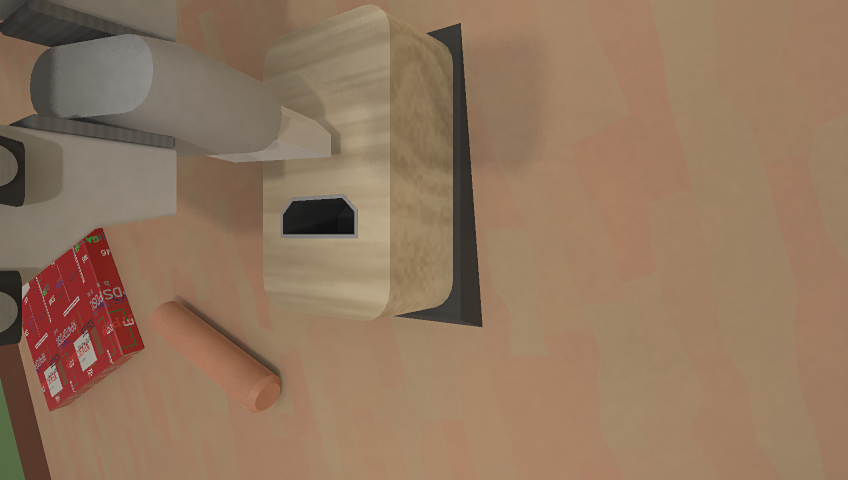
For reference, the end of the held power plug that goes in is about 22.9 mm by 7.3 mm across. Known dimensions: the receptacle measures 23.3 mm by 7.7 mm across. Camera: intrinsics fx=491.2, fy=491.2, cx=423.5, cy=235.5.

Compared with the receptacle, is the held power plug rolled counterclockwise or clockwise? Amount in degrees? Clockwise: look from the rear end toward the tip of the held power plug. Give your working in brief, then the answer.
Across its tip, its midline runs from (282, 159) to (282, 124)
Matched to the receptacle, that would run from (282, 159) to (282, 124)
So it's rolled about 0°
=> 0°
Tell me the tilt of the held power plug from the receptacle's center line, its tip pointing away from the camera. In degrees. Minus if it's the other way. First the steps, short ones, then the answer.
If it were straight, the held power plug would be seen about 53° from end-on
It's seen about 37° from end-on
Its rear end leans 53 - 37 = 16° towards the camera, so its tip points away from the camera
=> 16
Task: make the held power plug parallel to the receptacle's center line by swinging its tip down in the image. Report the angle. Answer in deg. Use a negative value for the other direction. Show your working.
Tip at (282, 142)
30 mm back along its center line: (159, 101)
If it were straight, that would be at (122, 112)
The difference has a component of 11.3 px up in the image
At about 6.75 px/mm, that's 11.3 / 6.75 = 1.7 mm
Its rear end leans asin(1.7 / 30) = 3° that way, so its tip points down in the image
=> -3
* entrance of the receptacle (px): (316, 217)
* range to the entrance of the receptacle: 11.2 cm
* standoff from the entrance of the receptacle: 10.1 mm
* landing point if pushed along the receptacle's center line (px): (320, 149)
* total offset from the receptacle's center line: 15.0 mm
